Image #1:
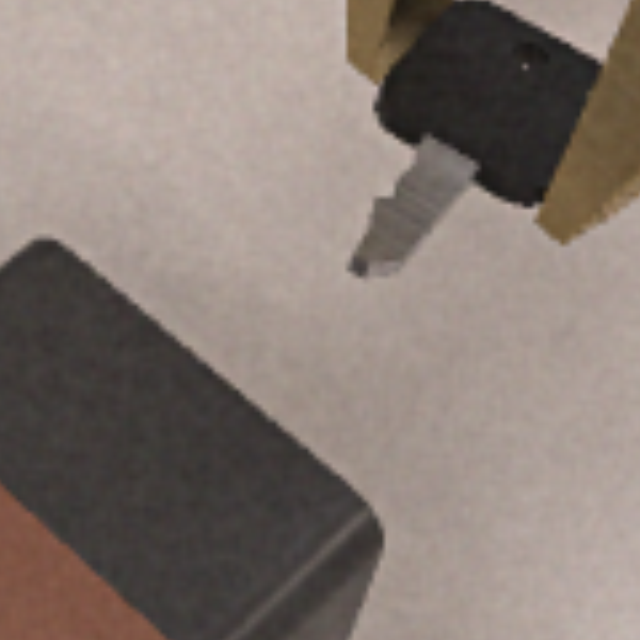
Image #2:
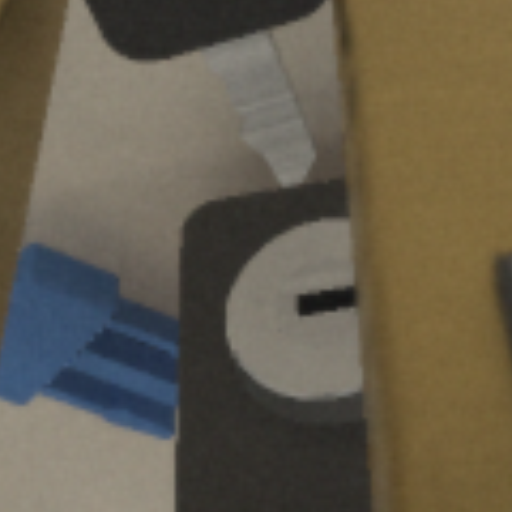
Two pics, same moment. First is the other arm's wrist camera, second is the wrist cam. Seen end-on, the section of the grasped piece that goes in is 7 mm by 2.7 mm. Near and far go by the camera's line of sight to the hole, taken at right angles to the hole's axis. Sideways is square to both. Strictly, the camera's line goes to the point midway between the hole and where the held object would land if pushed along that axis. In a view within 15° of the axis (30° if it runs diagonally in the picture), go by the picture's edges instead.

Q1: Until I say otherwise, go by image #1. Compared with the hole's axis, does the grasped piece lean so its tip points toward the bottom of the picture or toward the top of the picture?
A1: Down

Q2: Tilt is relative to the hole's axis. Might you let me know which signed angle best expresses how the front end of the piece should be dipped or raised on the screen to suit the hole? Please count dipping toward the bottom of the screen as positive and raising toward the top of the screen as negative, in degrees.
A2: -6°

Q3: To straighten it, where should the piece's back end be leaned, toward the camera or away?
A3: It should be leaned toward the camera.

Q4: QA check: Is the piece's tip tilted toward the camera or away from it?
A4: The tip is tilted 8° toward the camera.

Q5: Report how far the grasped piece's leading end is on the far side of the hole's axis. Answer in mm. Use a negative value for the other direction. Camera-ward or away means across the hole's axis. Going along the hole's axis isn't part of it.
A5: -3.5

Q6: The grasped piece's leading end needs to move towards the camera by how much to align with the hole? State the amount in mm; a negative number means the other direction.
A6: -3.5

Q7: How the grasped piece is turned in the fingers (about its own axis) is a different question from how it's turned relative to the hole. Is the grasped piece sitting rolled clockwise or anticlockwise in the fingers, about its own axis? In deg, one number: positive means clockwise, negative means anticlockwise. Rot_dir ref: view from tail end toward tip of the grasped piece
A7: -1
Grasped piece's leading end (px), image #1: (357, 267)
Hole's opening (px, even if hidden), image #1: (191, 433)
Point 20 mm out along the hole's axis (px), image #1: (316, 322)
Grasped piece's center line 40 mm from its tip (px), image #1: (529, 64)
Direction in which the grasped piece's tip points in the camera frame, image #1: [-0.61, 0.59, -0.53]
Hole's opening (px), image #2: (327, 301)
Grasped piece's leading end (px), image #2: (292, 176)
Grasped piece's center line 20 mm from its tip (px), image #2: (233, 35)
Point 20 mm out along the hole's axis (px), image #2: (302, 188)
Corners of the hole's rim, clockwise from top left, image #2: (296, 295), (357, 285), (359, 307), (297, 317)
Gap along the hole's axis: 26.5 mm
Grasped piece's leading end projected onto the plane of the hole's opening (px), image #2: (327, 329)
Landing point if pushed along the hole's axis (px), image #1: (192, 413)

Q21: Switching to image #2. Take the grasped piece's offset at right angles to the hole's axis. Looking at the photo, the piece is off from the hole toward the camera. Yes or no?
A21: Yes

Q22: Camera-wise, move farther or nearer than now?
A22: Farther

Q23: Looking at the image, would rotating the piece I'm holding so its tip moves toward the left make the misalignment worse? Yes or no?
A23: No

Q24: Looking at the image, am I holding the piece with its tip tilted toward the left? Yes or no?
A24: No
